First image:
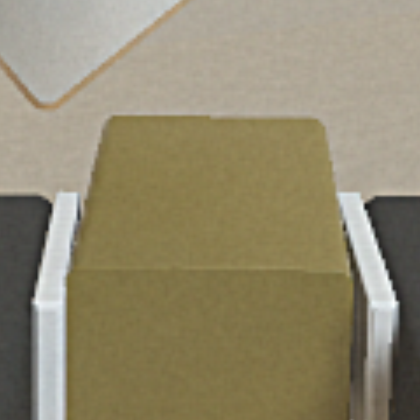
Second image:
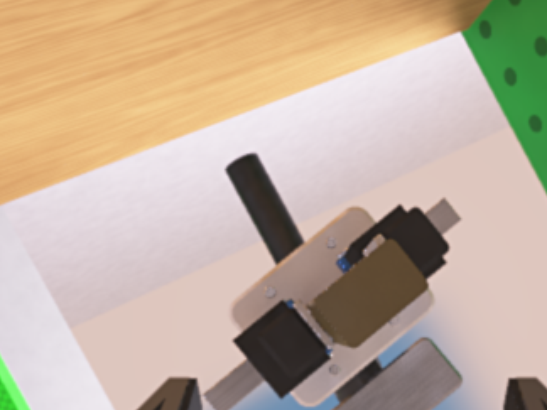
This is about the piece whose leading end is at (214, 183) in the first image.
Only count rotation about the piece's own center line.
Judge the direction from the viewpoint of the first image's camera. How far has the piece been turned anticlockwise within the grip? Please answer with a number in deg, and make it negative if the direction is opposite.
0

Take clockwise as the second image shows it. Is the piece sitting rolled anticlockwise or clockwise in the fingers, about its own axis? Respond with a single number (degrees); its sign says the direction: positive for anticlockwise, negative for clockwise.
0
